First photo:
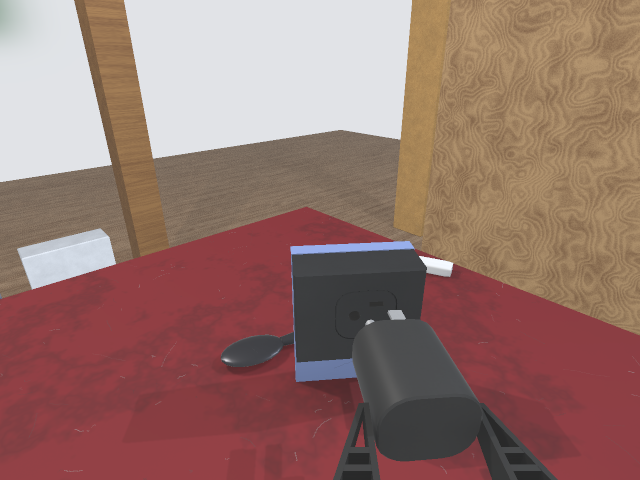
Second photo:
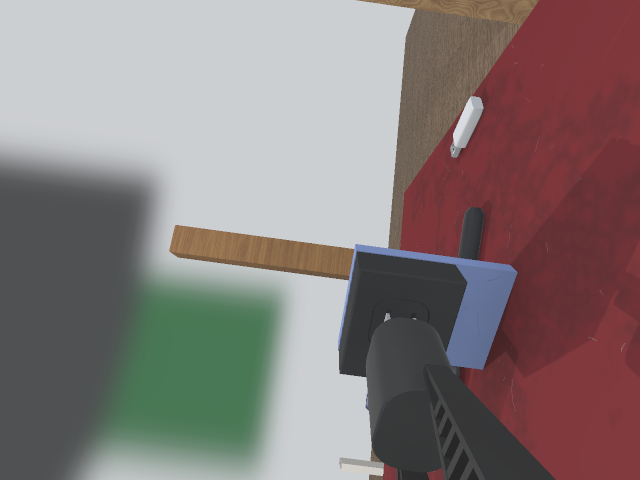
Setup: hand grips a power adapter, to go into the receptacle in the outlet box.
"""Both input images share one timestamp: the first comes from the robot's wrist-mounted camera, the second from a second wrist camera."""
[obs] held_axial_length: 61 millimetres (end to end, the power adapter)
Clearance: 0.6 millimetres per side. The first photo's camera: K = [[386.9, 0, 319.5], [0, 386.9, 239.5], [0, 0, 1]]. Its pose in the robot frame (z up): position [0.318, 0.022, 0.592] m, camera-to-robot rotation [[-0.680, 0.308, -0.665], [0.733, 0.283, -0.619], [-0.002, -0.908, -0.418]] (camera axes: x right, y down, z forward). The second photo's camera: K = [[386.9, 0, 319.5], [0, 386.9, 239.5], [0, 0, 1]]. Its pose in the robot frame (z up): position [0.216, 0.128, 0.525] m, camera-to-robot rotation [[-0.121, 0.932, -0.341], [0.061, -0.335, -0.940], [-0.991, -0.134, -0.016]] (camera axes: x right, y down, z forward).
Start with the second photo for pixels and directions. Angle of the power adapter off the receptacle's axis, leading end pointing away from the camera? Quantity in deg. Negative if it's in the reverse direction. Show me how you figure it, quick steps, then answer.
If it were straight, the power adapter would be seen about 35° from end-on
It's seen about 34° from end-on
Its rear end leans 35 - 34 = 1° nearer to the camera, so its leading end points further from the camera
So: 1

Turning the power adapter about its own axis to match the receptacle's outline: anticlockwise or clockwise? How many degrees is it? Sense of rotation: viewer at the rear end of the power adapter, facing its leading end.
2° anticlockwise

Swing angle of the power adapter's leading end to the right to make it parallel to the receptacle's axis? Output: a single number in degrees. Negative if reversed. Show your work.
Leading end at (396, 329)
50 mm back along its center line: (414, 408)
If it were straight, that would be at (417, 411)
The difference has a component of 2.9 px to the left
At about 2.82 px/mm, that's 2.9 / 2.82 = 1.0 mm
Its rear end leans asin(1.0 / 50) = 1° that way, so its leading end points to the right
So: -1

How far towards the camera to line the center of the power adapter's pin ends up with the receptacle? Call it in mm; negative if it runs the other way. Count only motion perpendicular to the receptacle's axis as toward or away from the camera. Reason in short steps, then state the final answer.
The second photo: leading end at (396, 329), receptacle at (398, 326)
The first photo: leading end at (382, 322), receptacle at (366, 315)
Let g be the gap along the axis, d the offset away from the second photo's camera, and s the offset to the right in the second photo
s ≈ -1.1 mm
In the second photo it looks 1.6 mm out along the axis: 0.57 g + 0.82 d = 1.6
In the first photo it looks 6.1 mm across the axis (right is positive): -1.0 d + 0.1 s = 6.1
Solving: g = 11.7 mm, d = -6.2 mm
So: -6.2
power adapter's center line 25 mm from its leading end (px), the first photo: (397, 358)
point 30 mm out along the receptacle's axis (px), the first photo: (380, 356)
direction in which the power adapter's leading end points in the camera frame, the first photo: [-0.11, -0.39, 0.91]
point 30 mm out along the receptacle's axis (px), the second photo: (408, 365)
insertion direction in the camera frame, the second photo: [0.03, -0.37, 0.93]
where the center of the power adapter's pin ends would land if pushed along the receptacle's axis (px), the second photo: (393, 316)
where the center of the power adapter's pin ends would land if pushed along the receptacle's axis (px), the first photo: (376, 308)
